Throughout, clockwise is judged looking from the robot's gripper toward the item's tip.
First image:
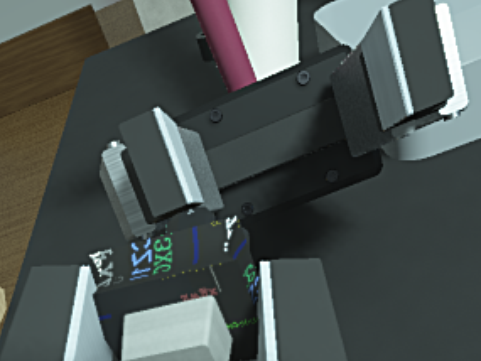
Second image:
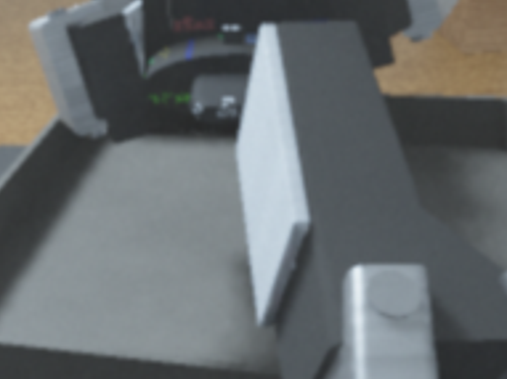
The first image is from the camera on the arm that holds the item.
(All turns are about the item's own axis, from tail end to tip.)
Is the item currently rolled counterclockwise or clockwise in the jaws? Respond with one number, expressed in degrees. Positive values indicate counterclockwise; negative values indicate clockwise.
16
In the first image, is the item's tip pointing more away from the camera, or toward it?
Away
